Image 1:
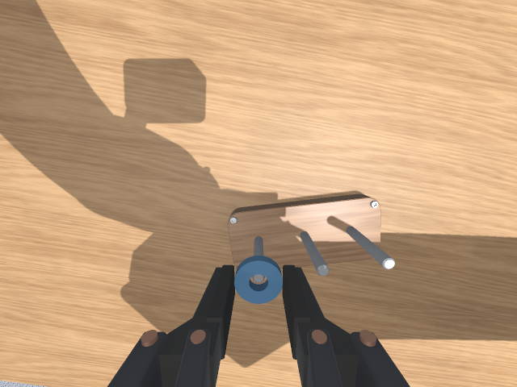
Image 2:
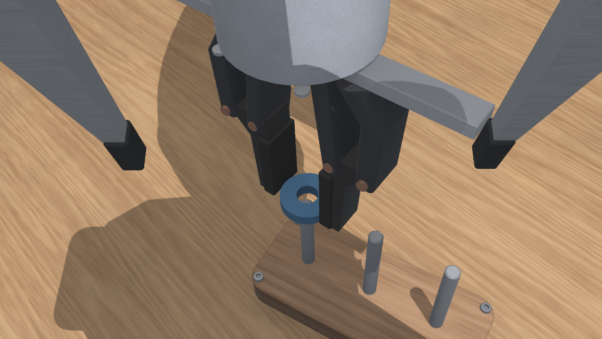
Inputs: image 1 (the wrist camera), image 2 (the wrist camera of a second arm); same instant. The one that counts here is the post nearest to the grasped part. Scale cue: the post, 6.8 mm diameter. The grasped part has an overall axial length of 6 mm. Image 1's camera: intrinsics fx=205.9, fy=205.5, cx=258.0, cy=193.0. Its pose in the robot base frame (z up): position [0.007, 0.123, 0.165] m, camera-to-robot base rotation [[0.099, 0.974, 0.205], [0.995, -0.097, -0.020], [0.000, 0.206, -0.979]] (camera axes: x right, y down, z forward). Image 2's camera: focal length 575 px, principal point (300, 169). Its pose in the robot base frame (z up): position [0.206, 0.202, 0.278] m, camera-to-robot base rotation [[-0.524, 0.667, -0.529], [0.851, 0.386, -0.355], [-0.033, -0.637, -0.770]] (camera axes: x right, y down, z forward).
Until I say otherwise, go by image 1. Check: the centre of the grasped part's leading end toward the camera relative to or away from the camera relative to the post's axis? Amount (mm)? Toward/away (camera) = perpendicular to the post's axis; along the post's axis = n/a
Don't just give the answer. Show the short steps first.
Image 1: leading end at (258, 276), post at (258, 278)
Image 2: leading end at (307, 202), post at (306, 204)
Let g be the gap along the axis, d the offset away from image 1's camera, and s the offset to the right in image 1
s ≈ 0.0 mm
In image 1 it looks -1.0 mm out along the axis: 0.56 g + 0.83 d = -1.0
In image 2 it looks 1.0 mm out along the axis: 0.59 g - 0.63 d - 0.51 s = 1.0
Solving: g = 0.2 mm, d = -1.4 mm
Answer: Toward, 1.4 mm
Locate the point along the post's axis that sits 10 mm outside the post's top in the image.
(258, 290)
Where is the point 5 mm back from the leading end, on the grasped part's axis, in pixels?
(258, 282)
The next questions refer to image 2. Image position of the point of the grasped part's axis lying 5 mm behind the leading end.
(307, 195)
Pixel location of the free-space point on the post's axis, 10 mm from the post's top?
(305, 190)
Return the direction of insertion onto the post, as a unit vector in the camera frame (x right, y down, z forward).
[0.03, 0.64, 0.77]
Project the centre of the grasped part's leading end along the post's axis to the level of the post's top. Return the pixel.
(307, 202)
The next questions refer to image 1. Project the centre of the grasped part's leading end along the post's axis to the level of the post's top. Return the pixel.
(258, 276)
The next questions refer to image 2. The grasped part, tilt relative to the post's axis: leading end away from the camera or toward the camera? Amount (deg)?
0°
